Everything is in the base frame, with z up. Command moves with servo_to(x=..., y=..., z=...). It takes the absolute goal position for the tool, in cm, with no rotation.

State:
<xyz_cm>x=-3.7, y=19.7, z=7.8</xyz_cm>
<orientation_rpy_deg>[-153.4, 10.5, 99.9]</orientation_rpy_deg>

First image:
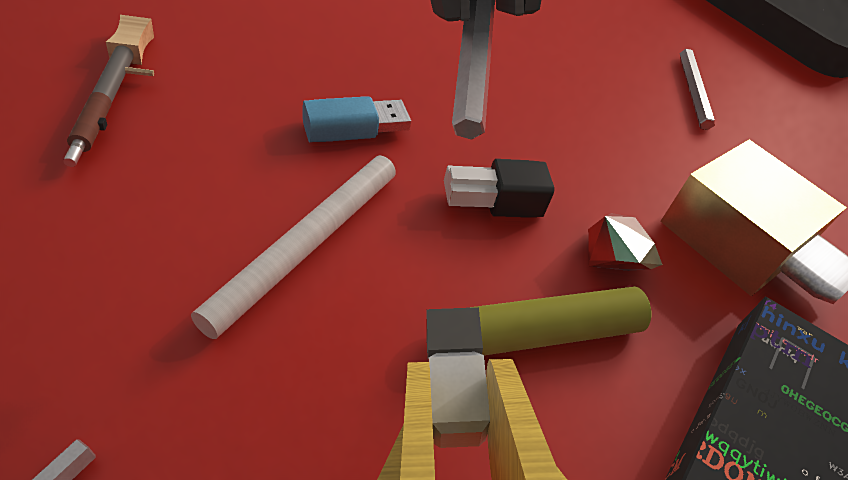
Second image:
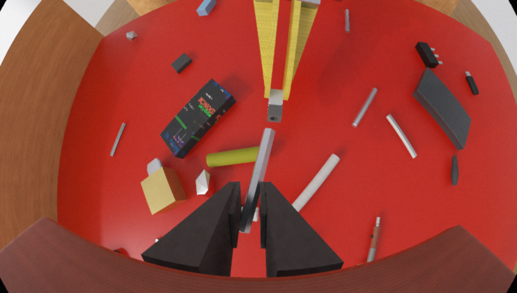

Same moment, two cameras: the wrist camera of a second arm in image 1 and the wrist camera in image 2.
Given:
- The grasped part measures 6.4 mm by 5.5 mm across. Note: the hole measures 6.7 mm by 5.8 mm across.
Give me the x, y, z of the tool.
x=-3.7, y=19.7, z=7.8
